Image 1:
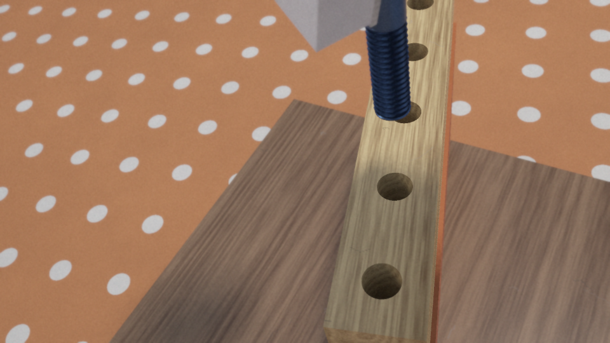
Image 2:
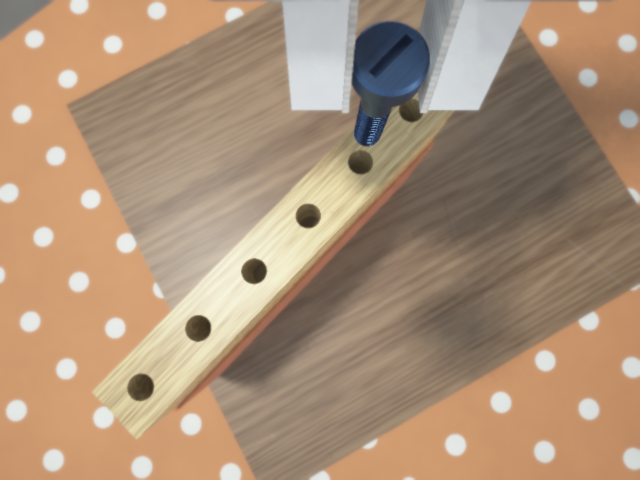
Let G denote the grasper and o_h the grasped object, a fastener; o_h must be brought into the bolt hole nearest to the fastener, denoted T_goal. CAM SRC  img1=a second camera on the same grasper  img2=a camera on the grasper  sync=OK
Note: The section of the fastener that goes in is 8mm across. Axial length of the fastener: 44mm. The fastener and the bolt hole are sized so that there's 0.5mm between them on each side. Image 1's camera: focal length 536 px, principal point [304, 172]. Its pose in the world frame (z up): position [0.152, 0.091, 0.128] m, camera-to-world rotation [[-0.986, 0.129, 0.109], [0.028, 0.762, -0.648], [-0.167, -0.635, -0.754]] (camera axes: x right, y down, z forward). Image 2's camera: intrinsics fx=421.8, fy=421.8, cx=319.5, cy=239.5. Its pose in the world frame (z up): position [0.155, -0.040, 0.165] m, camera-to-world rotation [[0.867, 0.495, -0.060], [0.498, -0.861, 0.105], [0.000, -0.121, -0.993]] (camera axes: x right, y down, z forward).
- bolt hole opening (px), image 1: [394, 186]
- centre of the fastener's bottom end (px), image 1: [392, 109]
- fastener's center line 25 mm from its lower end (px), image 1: [384, 6]
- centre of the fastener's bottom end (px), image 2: [367, 134]
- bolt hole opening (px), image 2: [360, 162]
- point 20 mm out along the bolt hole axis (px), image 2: [366, 142]
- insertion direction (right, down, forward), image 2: [0.00, 0.12, 0.99]
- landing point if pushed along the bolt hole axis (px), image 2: [358, 161]
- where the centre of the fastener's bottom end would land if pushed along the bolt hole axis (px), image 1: [397, 185]
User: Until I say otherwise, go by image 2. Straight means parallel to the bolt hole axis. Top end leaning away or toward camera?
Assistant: toward
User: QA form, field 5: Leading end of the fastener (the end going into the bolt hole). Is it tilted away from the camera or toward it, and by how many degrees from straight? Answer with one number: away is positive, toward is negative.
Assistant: 2.0°
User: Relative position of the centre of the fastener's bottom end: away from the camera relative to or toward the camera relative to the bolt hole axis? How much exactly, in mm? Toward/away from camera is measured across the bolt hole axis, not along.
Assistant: 0 mm
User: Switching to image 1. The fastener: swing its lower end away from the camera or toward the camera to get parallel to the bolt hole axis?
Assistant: away
